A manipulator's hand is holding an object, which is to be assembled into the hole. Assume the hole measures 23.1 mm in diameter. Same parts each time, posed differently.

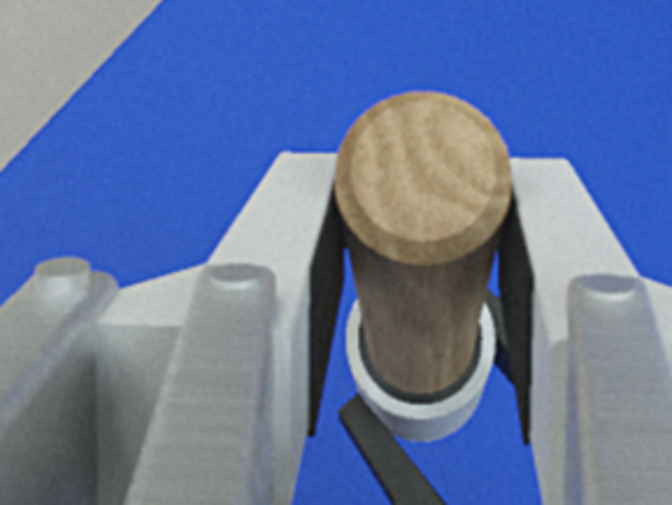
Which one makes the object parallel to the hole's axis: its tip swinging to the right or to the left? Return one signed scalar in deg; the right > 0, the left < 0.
0
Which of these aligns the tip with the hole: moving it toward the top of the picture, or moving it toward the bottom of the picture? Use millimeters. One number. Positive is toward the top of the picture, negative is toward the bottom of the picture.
0.0

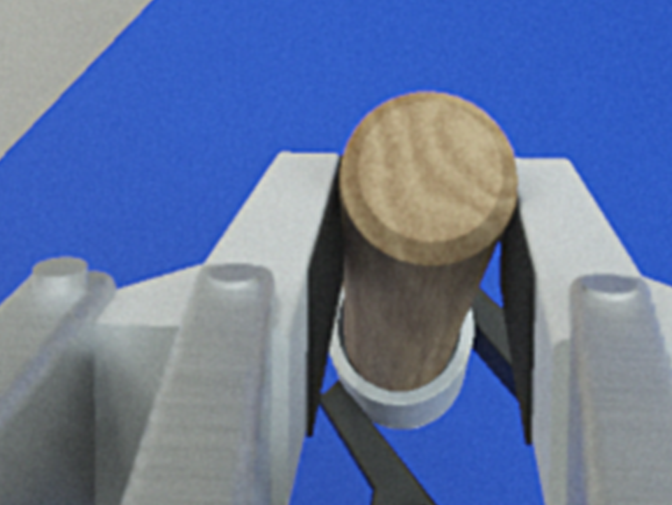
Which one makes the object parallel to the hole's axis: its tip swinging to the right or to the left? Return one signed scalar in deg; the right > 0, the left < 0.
3
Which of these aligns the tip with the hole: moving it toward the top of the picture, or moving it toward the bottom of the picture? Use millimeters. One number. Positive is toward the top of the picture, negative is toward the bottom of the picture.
2.1

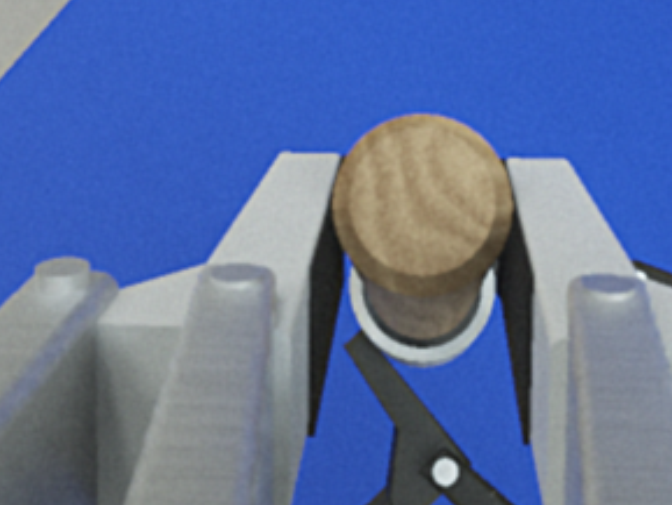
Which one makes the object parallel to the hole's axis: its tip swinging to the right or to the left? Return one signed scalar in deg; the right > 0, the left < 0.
0
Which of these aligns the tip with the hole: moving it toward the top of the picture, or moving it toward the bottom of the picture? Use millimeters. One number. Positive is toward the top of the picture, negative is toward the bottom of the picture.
0.0

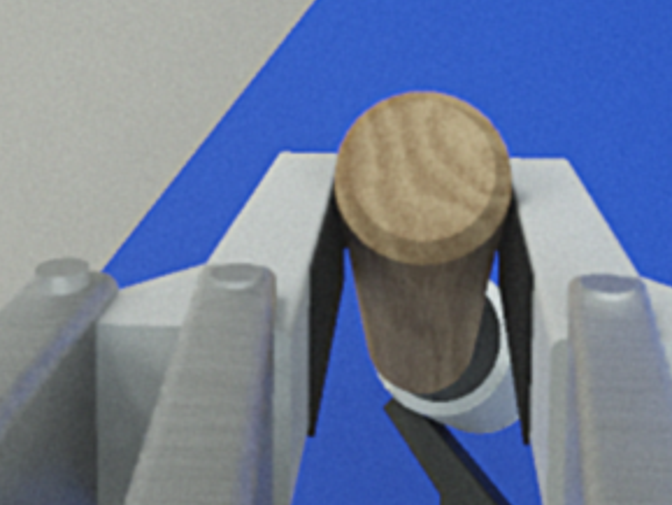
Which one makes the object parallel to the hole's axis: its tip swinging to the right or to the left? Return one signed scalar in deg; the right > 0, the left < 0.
14
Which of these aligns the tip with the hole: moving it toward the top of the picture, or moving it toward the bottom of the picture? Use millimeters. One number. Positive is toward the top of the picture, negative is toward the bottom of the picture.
0.8

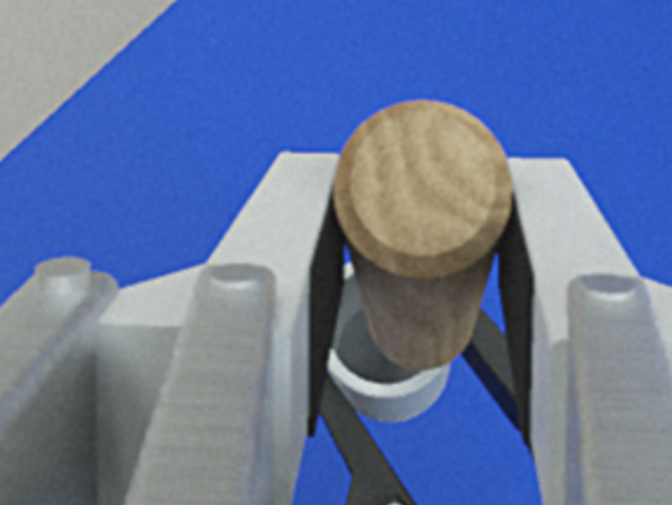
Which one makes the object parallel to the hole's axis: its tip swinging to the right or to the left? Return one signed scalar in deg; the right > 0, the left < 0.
0
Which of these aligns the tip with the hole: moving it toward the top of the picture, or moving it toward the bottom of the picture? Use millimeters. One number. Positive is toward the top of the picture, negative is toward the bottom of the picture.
1.2

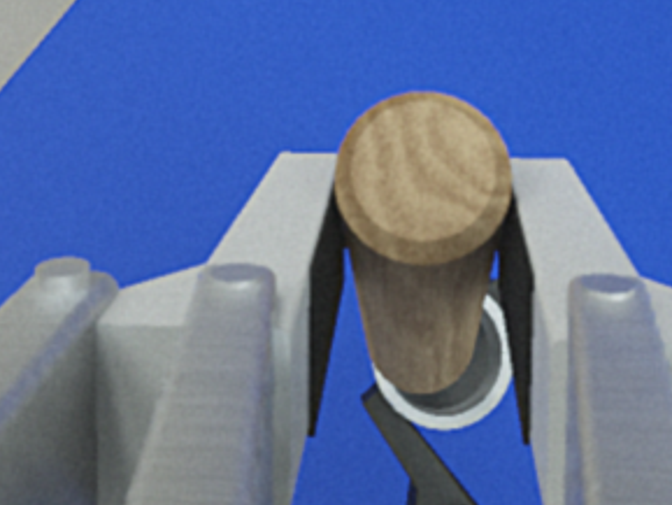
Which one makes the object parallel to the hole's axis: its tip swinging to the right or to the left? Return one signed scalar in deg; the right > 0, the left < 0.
-1
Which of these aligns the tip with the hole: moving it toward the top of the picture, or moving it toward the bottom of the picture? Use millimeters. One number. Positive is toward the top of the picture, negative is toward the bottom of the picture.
-2.3
